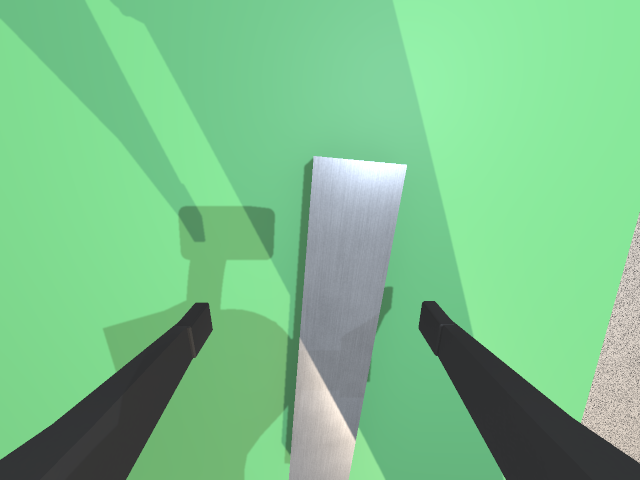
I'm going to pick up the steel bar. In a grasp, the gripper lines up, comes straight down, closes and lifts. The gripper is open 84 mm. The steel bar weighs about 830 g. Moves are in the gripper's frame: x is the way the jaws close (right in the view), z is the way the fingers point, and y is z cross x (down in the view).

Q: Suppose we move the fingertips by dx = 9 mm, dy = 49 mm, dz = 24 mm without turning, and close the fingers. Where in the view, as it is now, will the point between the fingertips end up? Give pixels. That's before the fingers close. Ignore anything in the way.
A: (332, 367)

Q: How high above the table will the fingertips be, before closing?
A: 6 mm

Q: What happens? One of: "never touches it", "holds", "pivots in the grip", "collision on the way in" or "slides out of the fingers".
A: holds
